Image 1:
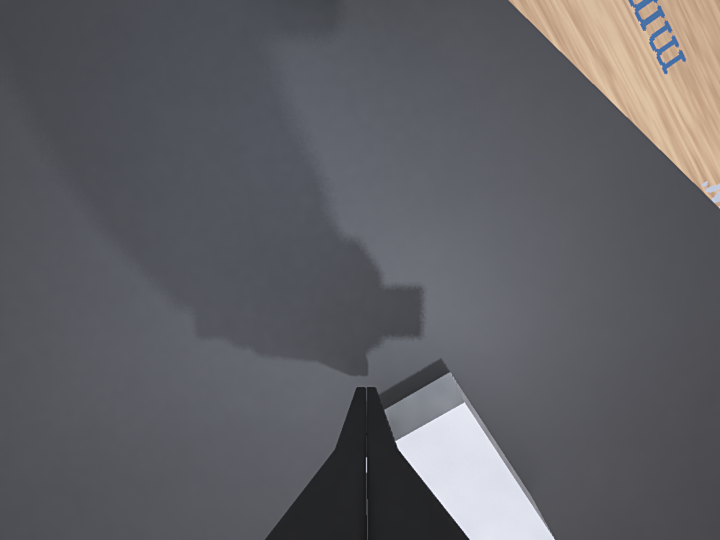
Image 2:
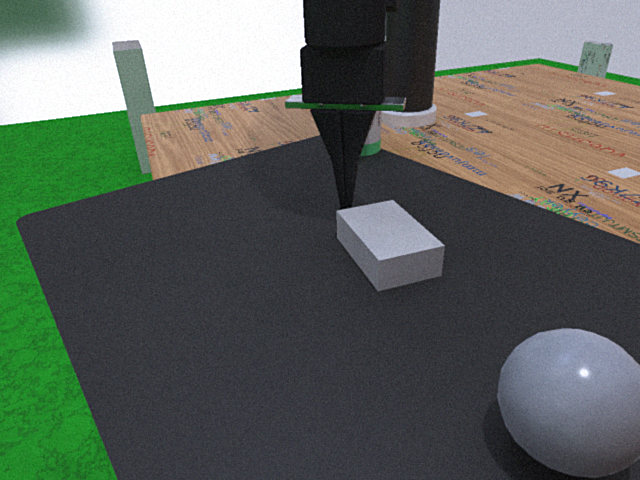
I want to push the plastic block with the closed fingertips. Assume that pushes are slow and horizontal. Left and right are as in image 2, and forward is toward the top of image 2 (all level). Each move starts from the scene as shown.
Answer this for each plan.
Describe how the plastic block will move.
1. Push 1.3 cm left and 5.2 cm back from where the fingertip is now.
It slides, and turns counterclockwise by about 30° (seen from above).
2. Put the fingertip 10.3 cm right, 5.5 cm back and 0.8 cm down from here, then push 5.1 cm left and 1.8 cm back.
It slides, and turns clockwise by about 20° (seen from above).
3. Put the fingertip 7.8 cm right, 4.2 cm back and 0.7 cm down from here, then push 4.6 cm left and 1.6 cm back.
It slides along with almost no turn.
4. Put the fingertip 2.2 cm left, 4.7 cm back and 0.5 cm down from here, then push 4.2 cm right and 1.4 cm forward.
It slides, and turns clockwise by about 30° (seen from above).
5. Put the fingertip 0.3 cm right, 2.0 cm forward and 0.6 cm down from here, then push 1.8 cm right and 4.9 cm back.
It slides along with almost no turn.
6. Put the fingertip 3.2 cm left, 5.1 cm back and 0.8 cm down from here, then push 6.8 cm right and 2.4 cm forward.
It slides, and turns clockwise by about 45° (seen from above).
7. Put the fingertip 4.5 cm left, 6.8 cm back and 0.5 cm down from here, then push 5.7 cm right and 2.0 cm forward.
It slides, and turns clockwise by about 15° (seen from above).
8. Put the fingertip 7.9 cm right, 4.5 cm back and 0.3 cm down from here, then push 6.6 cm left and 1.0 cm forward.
It slides, and turns counterclockwise by about 40° (seen from above).
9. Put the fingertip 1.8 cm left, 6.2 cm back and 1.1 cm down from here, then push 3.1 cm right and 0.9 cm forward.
It slides, and turns clockwise by about 15° (seen from above).
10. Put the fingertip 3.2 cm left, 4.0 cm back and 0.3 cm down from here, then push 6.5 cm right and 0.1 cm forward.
It slides, and turns clockwise by about 35° (seen from above).
